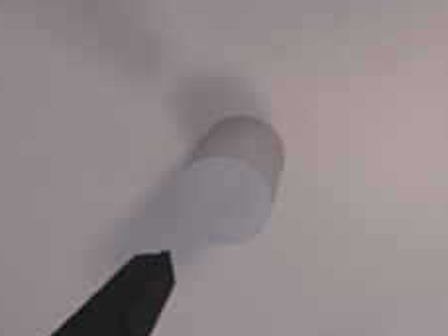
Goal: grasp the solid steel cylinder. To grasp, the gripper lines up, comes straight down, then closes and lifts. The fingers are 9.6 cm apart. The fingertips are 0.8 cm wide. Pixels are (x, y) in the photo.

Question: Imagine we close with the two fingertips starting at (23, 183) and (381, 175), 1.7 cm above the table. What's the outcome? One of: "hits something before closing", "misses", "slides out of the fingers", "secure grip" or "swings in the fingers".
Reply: secure grip
